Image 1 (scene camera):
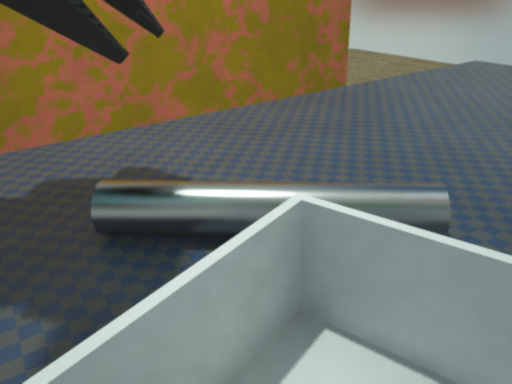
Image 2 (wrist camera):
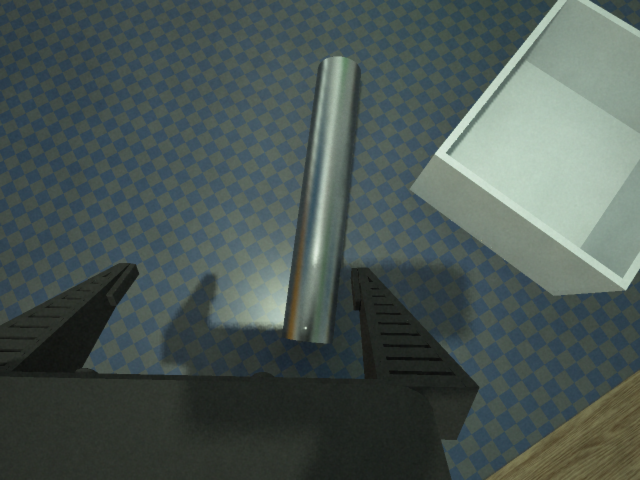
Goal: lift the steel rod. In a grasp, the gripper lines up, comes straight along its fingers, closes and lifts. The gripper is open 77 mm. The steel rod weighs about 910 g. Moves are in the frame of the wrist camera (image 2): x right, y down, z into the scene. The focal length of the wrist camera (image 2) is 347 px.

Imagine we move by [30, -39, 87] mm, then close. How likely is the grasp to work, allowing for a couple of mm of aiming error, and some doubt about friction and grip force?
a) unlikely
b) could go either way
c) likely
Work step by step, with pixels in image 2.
Open fingertips: [262, 193] and [388, 196]
Their height above the table: 17 mm
Way in: clear.
The fingers overlap it by 20 mm from their tips.
Width at the pads: 29 mm
Once gripped, the pads press on it about 10° from head-on.
Weight: about 910 g
Center of mass: [324, 194]
The pads can hold that.
Answer: c
